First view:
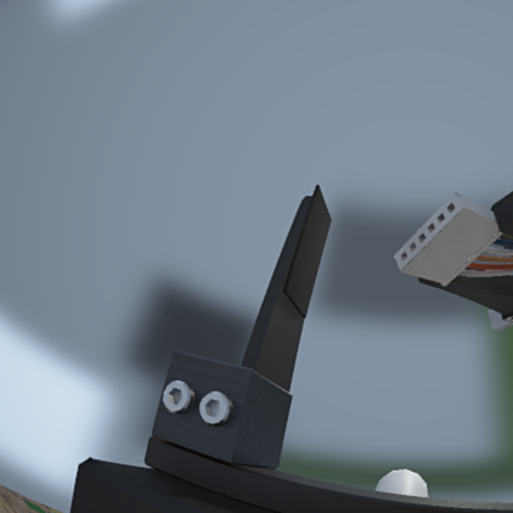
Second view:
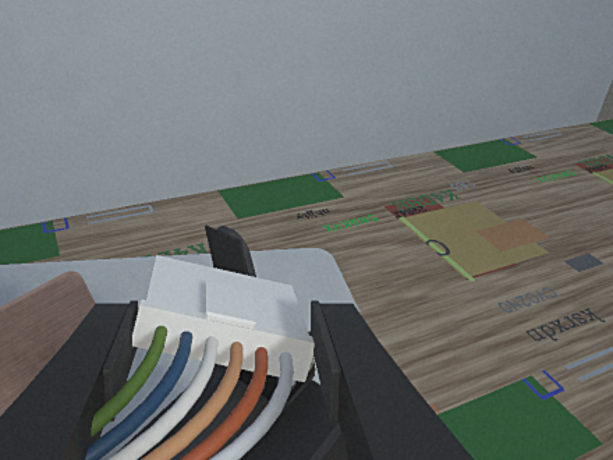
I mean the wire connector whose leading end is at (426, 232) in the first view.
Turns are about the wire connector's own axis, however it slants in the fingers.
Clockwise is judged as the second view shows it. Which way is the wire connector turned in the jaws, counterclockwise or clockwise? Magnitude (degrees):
15 deg clockwise
